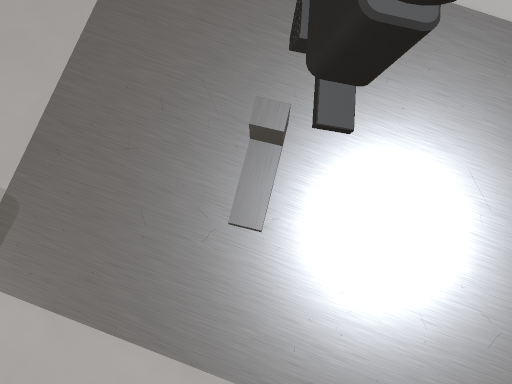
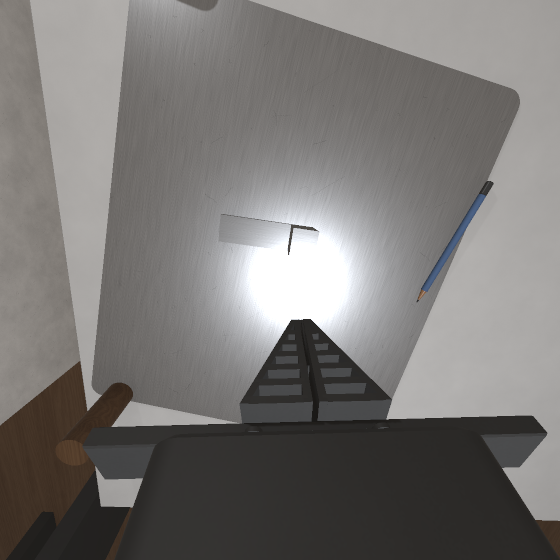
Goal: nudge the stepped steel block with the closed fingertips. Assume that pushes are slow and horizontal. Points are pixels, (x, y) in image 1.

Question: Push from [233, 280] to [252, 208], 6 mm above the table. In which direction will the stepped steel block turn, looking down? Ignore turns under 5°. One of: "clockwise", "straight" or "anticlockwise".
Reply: straight
